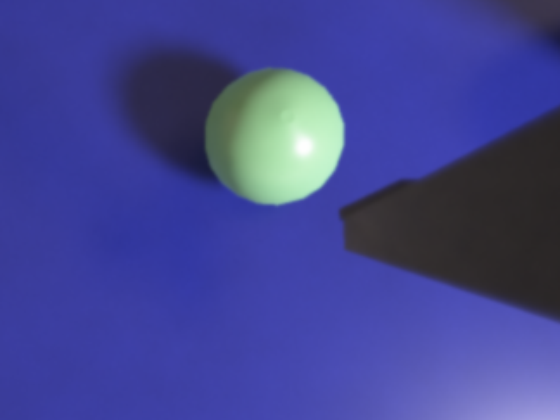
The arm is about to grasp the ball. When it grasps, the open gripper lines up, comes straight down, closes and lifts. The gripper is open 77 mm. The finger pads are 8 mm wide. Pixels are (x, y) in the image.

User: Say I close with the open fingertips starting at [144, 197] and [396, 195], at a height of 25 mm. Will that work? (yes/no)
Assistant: no
